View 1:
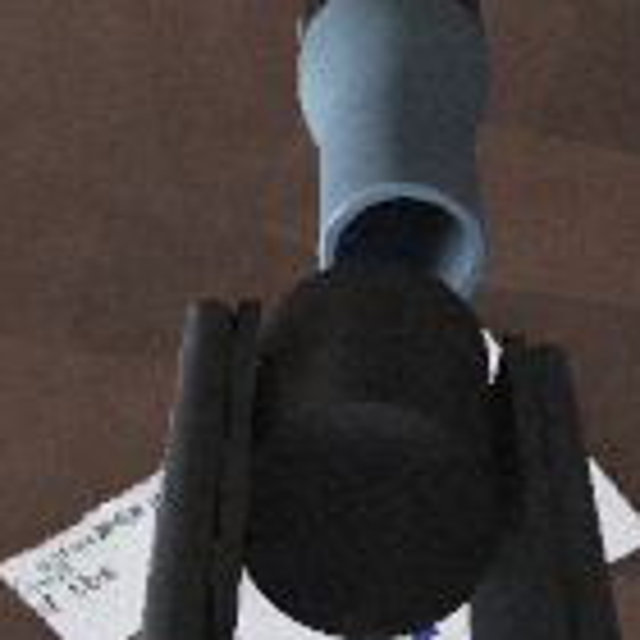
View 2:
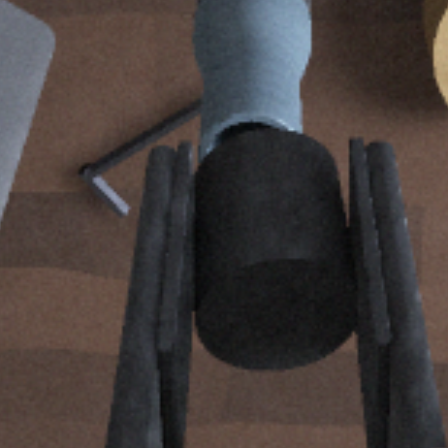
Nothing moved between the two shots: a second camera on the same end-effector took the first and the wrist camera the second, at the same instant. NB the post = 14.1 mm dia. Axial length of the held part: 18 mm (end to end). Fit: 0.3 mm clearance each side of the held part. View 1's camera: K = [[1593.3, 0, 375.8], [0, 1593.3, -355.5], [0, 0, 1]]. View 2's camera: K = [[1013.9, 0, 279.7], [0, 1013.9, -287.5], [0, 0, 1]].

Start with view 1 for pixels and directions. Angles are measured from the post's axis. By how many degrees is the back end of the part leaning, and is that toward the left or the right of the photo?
3°, toward the left.
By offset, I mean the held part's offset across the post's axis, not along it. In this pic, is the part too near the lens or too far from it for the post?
Too far
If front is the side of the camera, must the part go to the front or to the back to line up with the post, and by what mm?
To the front, 3 mm.
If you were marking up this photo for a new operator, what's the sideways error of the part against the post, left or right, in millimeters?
Left, 3 mm
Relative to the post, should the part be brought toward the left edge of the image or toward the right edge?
It should be brought toward the right edge.
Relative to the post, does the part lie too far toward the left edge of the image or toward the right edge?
It lies too far toward the left edge.
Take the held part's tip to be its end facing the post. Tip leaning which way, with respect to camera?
Away from the camera.
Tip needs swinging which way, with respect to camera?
Toward the camera.
